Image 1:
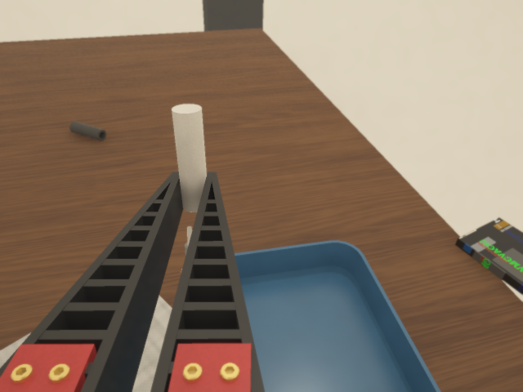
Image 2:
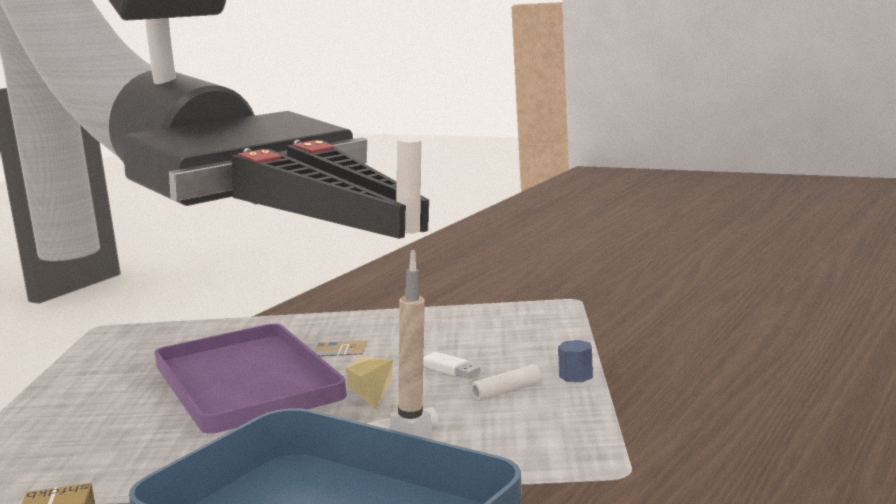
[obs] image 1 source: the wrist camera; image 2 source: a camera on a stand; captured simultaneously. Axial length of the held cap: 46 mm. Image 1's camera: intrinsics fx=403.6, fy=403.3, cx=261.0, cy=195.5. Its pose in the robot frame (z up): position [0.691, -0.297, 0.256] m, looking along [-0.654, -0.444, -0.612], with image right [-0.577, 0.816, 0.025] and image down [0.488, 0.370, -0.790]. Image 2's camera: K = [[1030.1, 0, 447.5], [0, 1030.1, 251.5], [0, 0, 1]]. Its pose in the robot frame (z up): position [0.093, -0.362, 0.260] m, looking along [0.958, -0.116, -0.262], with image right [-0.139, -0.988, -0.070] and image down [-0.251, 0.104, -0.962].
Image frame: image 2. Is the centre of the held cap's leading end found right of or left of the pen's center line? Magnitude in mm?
left, 2.7 mm
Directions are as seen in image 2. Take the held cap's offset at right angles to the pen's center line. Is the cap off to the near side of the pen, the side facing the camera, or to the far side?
near
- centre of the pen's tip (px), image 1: (189, 227)
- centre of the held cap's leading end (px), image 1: (195, 205)
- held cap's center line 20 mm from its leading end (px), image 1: (192, 166)
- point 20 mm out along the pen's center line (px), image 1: (185, 190)
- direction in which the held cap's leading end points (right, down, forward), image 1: [0.00, 0.86, 0.51]
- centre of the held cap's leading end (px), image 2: (408, 230)
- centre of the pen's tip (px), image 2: (413, 250)
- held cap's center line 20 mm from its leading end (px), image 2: (408, 191)
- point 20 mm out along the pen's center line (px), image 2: (413, 212)
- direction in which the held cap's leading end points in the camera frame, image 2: [-0.03, 0.94, 0.33]
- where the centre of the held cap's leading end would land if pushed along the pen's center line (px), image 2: (407, 252)
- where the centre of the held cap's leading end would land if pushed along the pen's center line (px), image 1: (197, 226)
